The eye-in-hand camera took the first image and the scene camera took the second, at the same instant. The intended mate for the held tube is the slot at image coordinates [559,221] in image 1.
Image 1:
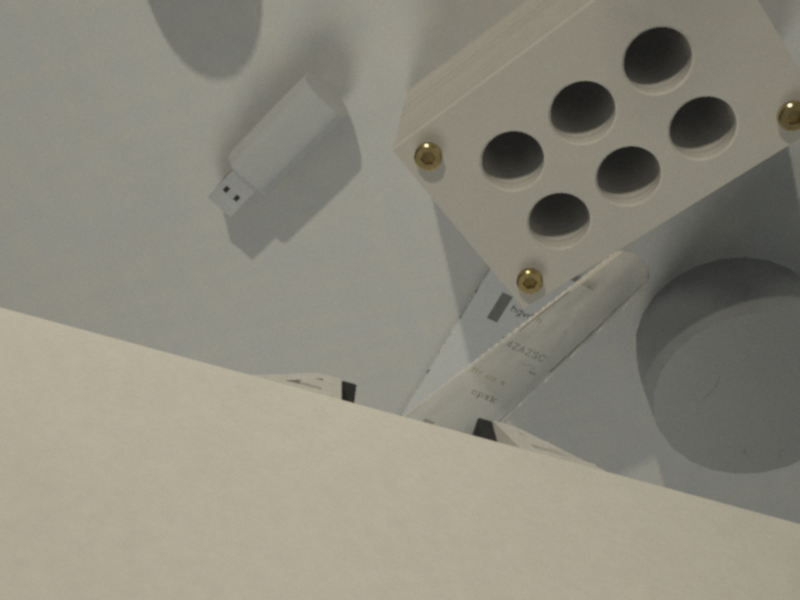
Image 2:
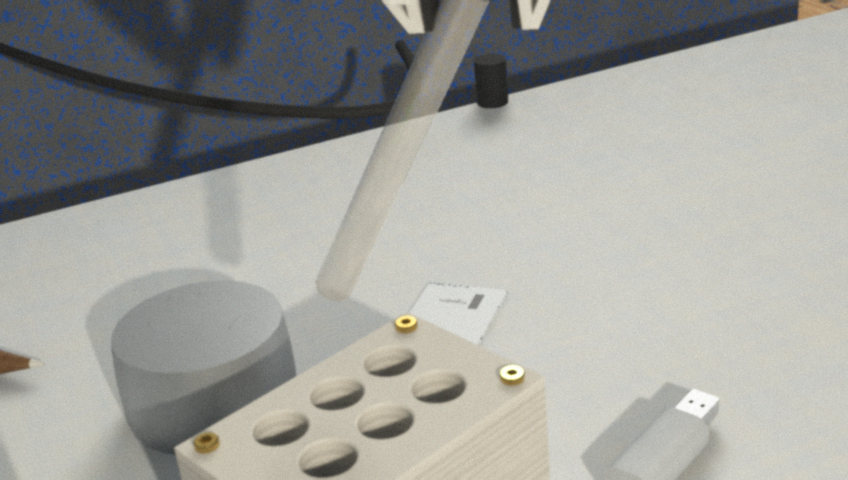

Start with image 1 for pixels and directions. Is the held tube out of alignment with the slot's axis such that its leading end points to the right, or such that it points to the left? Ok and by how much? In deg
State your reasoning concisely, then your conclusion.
Leading end at (627, 271)
50 mm back along its center line: (521, 362)
If it were straight, that would be at (672, 427)
The difference has a component of 132.2 px to the left
At about 6.69 px/mm, that's 132.2 / 6.69 = 19.8 mm
Its rear end leans asin(19.8 / 50) = 23° that way, so its leading end points to the right
So: 23° right

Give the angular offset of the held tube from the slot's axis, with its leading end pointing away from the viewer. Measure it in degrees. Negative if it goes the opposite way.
17

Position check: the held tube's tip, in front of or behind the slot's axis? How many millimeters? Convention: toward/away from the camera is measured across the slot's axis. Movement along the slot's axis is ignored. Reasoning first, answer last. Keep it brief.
Image 1: leading end at (627, 271), slot at (559, 221)
Image 2: leading end at (332, 289), slot at (389, 360)
Let g be the gap along the axis, d the offset away from image 1's camera, and s the offset to the right in image 1
s ≈ 11.1 mm
In image 1 it looks 12.2 mm out along the axis: 0.43 g + 0.9 d - 0.06 s = 12.2
In image 2 it looks 18.8 mm out along the axis: 0.83 g + 0.53 d - 0.16 s = 18.8
Solving: g = 22.5 mm, d = 3.5 mm
So: 3.5 mm behind
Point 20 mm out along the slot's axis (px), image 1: (566, 263)
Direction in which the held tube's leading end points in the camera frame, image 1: [0.53, -0.30, 0.79]
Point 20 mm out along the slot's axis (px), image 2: (380, 292)
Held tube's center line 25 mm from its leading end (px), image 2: (369, 209)
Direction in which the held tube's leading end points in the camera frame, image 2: [-0.38, 0.77, 0.51]
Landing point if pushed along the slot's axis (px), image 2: (343, 366)
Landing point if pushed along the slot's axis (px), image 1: (613, 223)
